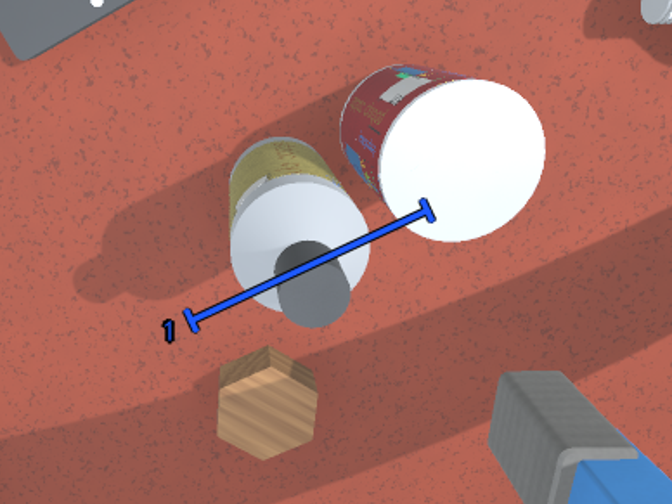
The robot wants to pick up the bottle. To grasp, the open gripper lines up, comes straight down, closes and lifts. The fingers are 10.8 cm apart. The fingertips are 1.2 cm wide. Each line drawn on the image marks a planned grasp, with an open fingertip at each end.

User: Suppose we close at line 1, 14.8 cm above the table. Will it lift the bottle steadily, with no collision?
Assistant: Yes
